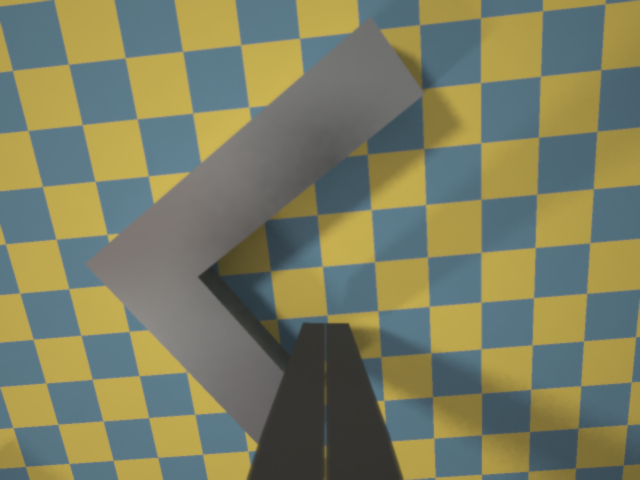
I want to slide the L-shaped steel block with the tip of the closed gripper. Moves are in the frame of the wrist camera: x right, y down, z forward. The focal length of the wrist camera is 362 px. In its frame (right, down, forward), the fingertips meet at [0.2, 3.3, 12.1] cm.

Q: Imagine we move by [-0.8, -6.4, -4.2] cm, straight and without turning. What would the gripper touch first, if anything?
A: Nothing

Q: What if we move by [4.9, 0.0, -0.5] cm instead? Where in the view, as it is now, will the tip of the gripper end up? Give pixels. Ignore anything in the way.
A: [479, 341]

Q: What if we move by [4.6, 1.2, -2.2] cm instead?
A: [495, 403]
